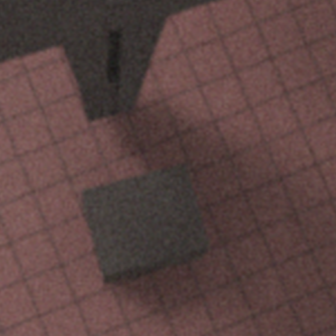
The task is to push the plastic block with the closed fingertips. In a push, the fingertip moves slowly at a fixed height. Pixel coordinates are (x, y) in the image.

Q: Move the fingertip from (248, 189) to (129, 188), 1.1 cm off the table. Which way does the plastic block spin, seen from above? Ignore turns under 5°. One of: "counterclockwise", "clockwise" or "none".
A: counterclockwise
